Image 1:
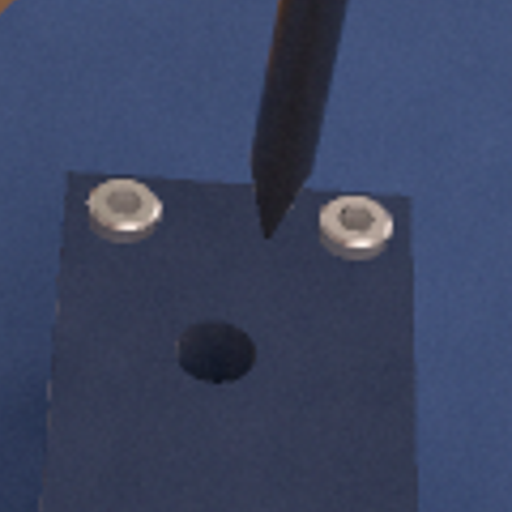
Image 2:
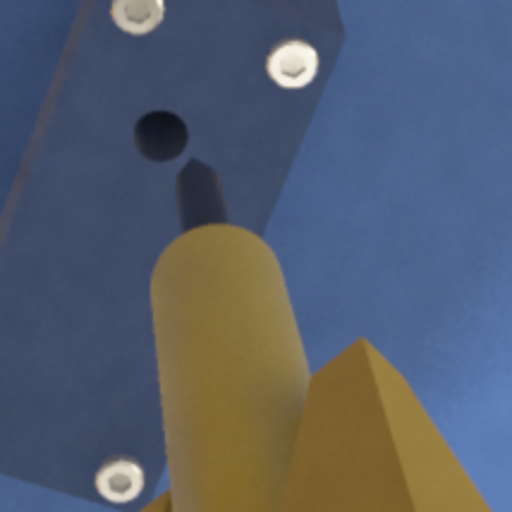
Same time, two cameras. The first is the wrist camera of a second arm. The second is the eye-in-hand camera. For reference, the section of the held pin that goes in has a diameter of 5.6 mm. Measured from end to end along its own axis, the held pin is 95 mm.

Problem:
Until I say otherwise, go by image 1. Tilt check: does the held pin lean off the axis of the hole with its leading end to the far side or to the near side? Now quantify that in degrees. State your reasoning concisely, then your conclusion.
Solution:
If it were straight, the held pin would be seen about 44° from end-on
It's seen about 49° from end-on
Its rear end leans 49 - 44 = 5° to the far side, so its leading end points to the near side
Final answer: 5° to the near side

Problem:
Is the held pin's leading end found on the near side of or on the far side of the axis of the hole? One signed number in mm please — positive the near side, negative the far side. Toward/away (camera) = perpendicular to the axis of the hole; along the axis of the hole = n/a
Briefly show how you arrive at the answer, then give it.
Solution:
Image 1: leading end at [267, 235], hole at [215, 352]
Image 2: leading end at [192, 160], hole at [160, 136]
Let g be the gap along the axis, d the offset away from image 1's camera, and s the offset to the right in image 1
s ≈ 3.0 mm
In image 1 it looks 10.7 mm out along the axis: 0.67 g + 0.74 d - 0.01 s = 10.7
In image 2 it looks 2.9 mm out along the axis: 0.4 g - 0.84 d + 0.37 s = 2.9
Solving: g = 12.0 mm, d = 3.6 mm
Final answer: -3.6

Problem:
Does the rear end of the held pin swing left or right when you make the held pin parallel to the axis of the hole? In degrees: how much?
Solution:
2° left

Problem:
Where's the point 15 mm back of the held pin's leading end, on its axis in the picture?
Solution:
[293, 101]

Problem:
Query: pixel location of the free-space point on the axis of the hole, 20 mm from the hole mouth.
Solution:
[237, 194]

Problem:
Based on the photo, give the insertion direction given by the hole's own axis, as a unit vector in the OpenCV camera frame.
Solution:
[-0.02, 0.60, 0.80]

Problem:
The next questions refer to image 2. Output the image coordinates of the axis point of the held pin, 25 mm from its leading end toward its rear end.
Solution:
[208, 240]

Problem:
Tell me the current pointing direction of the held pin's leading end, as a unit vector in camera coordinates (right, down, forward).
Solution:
[-0.10, -0.22, 0.97]

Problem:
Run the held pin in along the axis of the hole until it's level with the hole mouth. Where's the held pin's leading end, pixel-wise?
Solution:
[192, 122]

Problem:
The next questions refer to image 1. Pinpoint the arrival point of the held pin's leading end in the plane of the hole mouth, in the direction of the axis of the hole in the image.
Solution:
[252, 327]
